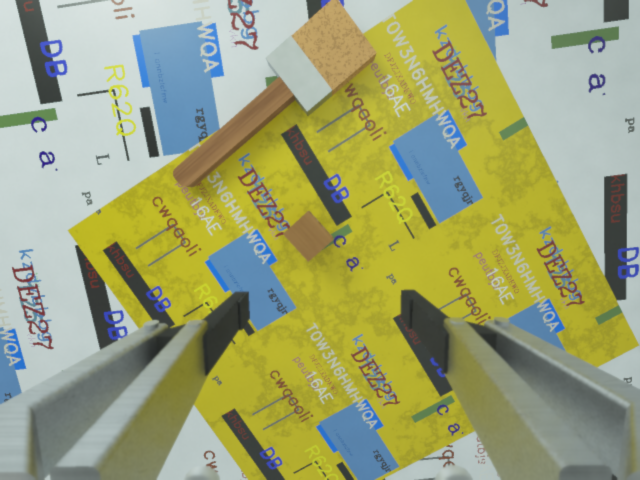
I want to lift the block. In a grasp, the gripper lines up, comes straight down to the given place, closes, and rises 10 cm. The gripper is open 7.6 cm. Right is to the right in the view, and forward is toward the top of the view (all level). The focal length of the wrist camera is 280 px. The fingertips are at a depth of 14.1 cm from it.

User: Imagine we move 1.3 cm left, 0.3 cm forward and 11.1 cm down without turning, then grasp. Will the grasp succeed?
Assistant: No

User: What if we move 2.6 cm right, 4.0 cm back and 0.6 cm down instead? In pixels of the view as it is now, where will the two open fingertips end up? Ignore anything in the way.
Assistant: (302, 373) and (443, 372)

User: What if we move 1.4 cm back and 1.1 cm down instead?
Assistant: (255, 321) and (393, 320)
